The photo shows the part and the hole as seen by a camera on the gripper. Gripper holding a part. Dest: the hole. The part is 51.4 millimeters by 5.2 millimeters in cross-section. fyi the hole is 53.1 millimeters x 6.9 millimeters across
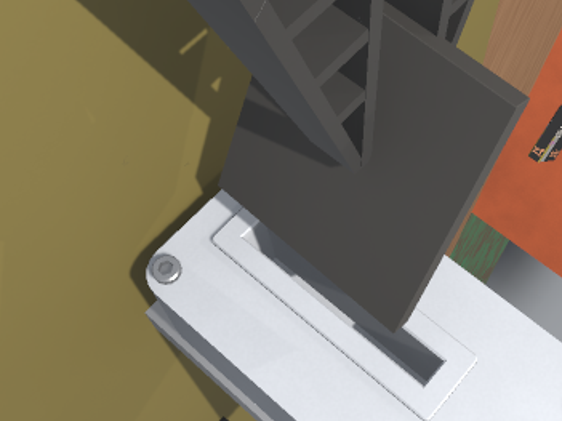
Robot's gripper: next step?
Tilt the part's rear end 23.5° left and 17.2° to the near side, pivoting on its leading end. Shift the part 4.8 mm right and 7.6 mm to the near side. Then guide it straight in.
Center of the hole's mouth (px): [339, 295]
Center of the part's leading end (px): [309, 251]
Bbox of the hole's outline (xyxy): [242, 215, 443, 385]
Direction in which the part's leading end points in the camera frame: [-0.33, 0.74, 0.59]
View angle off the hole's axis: 21.4°
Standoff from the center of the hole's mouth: 9.1 mm
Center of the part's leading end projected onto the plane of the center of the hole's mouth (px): [312, 268]
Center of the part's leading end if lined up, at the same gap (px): [337, 280]
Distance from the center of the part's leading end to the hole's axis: 8.9 mm
